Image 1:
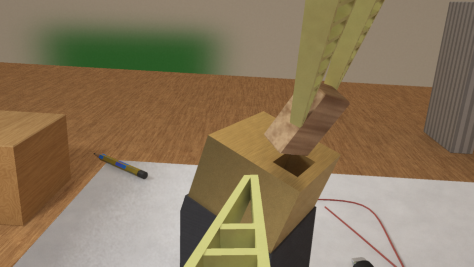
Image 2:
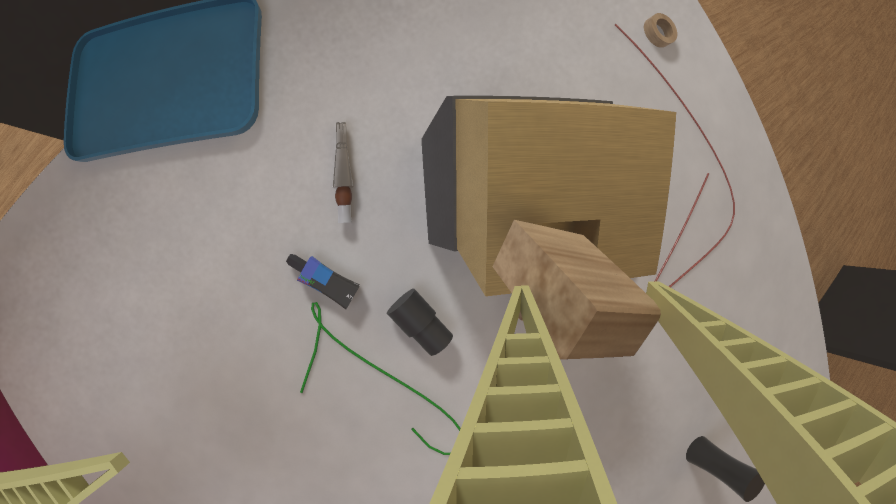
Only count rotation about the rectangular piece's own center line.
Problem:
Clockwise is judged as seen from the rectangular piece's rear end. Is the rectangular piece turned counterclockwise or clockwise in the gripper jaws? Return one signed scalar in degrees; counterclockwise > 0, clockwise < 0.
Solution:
-22
